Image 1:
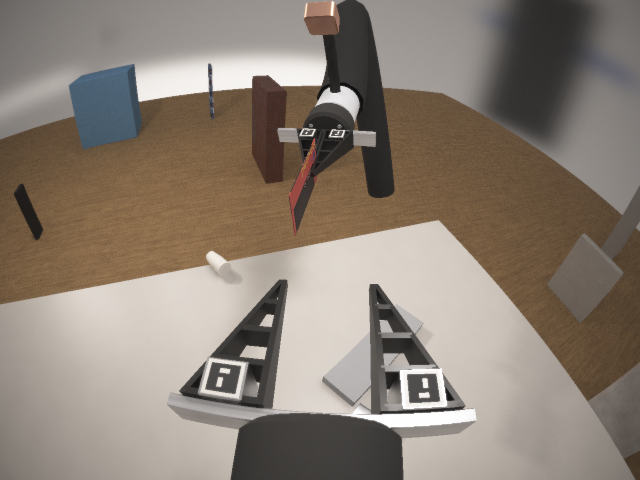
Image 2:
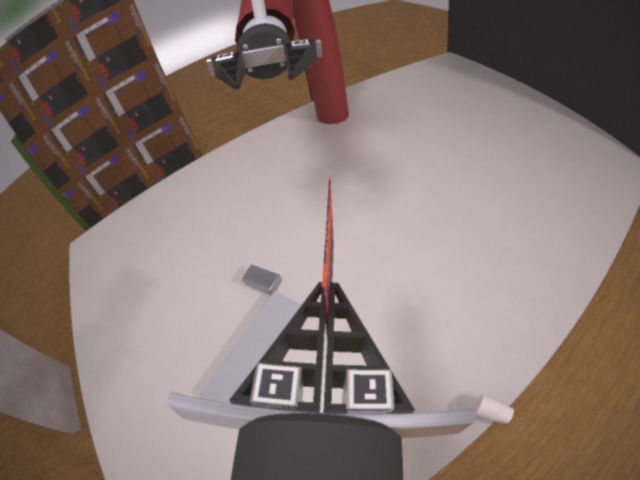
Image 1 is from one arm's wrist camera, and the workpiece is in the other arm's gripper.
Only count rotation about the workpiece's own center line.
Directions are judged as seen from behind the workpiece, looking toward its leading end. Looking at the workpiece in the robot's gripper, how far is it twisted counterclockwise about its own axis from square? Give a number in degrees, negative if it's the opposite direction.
+4
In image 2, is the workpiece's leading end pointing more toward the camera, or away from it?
away
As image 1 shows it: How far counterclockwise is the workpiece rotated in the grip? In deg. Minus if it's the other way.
-4
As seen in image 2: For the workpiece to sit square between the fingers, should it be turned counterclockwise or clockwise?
clockwise
